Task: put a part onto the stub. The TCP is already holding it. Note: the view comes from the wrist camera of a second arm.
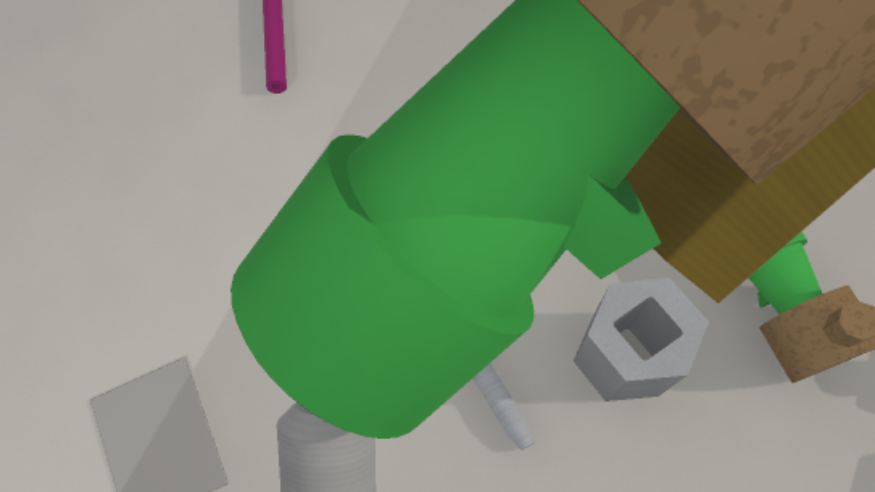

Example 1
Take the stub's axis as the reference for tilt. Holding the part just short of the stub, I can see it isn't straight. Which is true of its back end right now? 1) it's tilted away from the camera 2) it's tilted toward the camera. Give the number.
2

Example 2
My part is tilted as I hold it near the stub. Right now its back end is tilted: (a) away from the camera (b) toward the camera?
b

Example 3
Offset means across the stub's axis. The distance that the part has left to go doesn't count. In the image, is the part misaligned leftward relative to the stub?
No

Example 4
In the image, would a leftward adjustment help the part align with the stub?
Yes

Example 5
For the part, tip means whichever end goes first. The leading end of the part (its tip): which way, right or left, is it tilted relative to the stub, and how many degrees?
Left, 36°

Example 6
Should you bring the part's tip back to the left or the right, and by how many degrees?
The right, 36°

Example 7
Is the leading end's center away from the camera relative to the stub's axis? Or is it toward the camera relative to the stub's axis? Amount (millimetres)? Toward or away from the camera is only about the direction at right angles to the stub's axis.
4.0 mm toward

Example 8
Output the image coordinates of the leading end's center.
(335, 341)

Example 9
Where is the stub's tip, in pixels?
(325, 403)

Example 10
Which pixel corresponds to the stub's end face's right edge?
(355, 402)

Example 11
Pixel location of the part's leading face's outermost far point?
(354, 286)

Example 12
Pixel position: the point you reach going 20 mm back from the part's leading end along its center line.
(505, 157)

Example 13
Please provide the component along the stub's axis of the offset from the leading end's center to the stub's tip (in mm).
7.1

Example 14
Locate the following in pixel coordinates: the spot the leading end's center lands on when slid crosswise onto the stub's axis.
(322, 328)

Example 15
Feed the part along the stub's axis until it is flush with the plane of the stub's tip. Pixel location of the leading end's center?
(337, 420)

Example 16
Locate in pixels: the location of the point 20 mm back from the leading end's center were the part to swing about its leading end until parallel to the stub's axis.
(327, 78)
